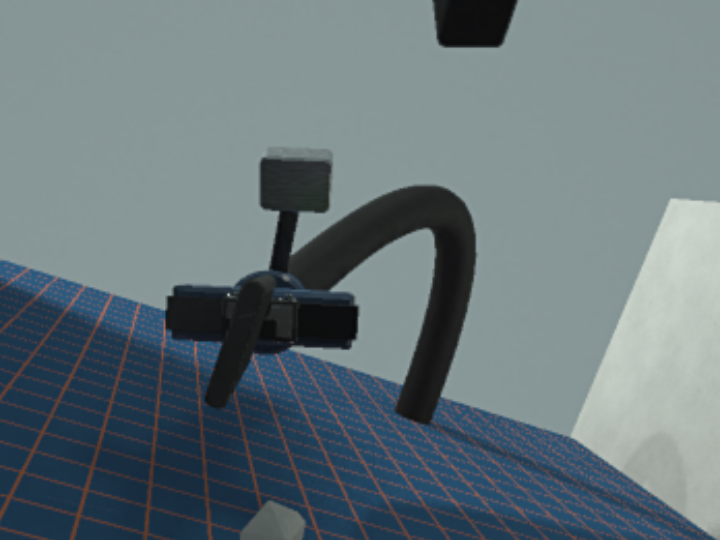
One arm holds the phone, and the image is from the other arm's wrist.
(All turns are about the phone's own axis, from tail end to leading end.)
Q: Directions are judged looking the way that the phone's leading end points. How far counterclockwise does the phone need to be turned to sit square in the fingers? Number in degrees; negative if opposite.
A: -16

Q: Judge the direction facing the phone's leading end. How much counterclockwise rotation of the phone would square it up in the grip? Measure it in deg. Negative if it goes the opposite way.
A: 16

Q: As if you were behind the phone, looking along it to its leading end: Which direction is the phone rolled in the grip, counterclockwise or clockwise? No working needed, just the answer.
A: counterclockwise

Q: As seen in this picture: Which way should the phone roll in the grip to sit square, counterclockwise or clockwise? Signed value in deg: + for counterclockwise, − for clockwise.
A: 16
